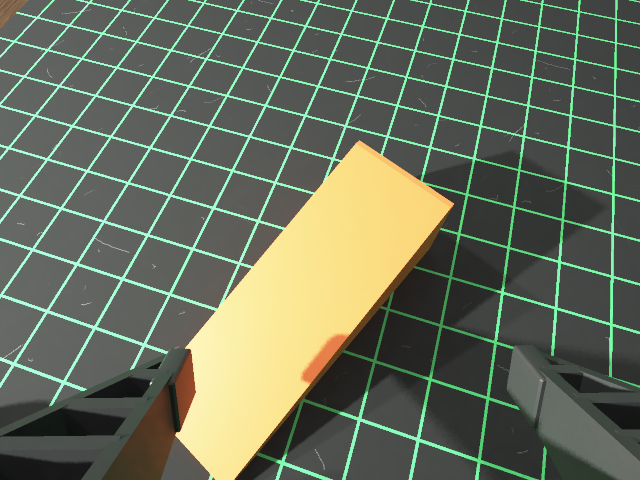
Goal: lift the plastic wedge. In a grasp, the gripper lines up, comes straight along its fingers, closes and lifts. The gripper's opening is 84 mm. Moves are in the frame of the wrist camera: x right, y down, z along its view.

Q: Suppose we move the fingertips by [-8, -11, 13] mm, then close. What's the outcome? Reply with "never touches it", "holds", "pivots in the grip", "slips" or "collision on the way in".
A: never touches it

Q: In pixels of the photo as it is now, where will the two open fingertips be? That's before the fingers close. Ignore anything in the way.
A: [181, 321] and [464, 318]

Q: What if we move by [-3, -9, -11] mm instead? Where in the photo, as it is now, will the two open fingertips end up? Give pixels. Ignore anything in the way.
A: [167, 346] and [515, 343]

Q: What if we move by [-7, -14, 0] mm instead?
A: [168, 316] and [483, 314]
